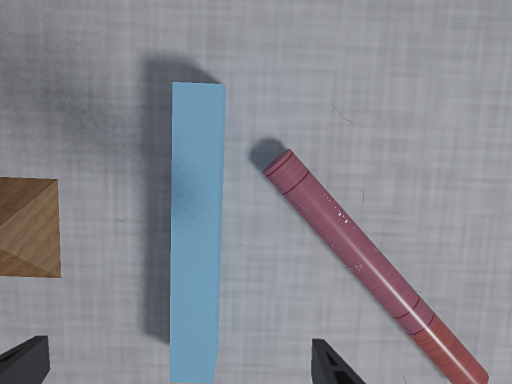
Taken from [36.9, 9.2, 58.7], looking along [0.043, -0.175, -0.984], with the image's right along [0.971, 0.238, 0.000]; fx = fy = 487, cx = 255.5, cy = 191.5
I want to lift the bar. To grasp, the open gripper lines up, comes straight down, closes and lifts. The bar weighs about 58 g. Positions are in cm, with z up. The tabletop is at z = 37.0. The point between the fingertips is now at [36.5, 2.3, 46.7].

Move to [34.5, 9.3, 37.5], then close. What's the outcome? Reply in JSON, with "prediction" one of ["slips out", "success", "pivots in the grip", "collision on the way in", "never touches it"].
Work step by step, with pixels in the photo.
Open fingertips: [120, 85] and [284, 88]
Their height above the table: 0.5 cm
Way in: clear.
The fingers overlap it by 2.2 cm from their tips.
Width at the pads: 1.8 cm
Once gripped, the pads press on it head-on.
Weight: about 58 g
Center of mass: [198, 232], 6.1 cm horizontally from the middle of where it's gripped
The pads can hold that.
Answer: {"prediction": "success"}

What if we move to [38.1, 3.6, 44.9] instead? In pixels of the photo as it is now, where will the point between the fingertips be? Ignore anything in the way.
[248, 296]

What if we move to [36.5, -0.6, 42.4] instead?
[181, 364]

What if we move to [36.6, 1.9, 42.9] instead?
[196, 309]
